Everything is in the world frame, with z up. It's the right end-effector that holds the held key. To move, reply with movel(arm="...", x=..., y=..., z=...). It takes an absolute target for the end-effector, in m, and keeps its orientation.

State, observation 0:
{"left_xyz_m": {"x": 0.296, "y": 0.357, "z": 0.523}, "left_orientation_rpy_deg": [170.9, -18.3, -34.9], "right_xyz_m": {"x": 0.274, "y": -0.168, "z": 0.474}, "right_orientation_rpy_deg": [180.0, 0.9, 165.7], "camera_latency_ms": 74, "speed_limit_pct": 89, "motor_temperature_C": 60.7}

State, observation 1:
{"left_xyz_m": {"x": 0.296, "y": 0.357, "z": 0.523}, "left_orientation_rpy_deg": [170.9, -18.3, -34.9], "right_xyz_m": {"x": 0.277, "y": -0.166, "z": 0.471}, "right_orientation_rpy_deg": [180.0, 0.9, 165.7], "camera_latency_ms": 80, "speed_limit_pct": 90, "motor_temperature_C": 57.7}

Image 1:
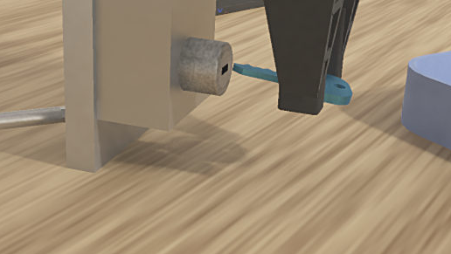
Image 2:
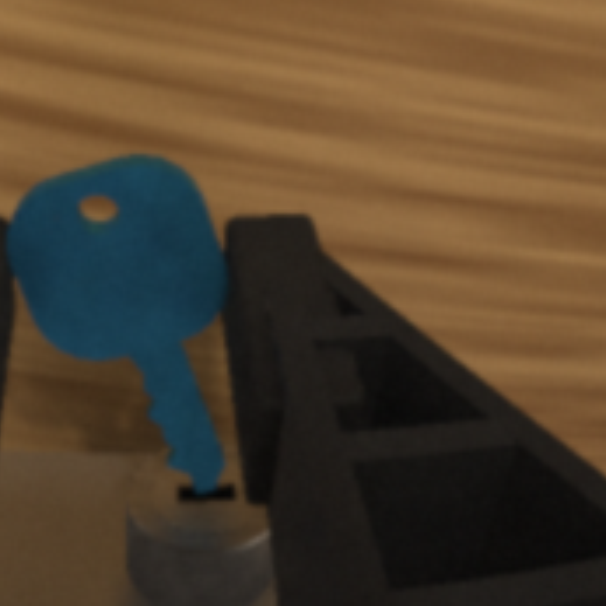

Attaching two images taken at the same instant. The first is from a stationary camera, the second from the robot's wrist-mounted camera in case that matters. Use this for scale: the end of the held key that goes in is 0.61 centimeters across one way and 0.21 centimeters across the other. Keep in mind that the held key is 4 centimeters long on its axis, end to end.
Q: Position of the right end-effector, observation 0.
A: {"x": 0.274, "y": -0.168, "z": 0.474}

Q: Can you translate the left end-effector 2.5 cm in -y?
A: movel(arm="left", x=0.296, y=0.332, z=0.523)
